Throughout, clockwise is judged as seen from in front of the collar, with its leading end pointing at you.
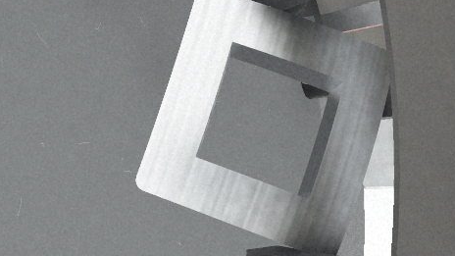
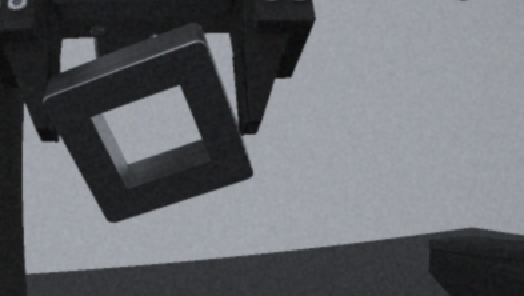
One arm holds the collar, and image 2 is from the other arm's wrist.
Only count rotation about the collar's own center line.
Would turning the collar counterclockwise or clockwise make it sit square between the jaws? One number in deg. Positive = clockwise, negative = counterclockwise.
+20
